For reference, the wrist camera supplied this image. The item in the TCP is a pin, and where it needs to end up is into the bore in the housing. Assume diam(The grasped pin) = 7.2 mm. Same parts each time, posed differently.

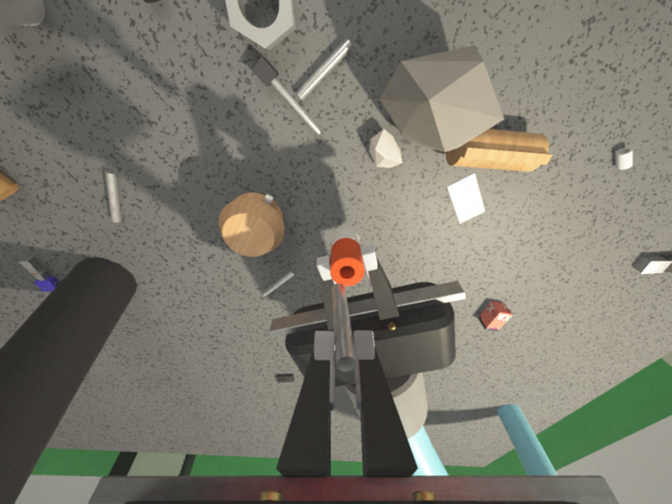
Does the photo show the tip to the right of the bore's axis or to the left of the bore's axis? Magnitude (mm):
left, 5 mm
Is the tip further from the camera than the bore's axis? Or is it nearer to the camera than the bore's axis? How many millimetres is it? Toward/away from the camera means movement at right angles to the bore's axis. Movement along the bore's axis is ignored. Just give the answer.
further, 3 mm
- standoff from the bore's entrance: 11 mm

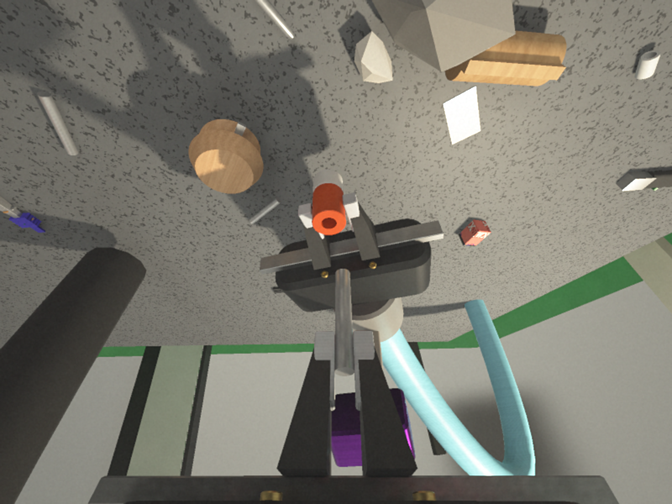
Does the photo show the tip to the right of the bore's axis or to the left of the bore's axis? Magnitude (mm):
right, 6 mm
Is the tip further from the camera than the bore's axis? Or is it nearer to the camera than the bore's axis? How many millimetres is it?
further, 6 mm
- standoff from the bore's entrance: 30 mm
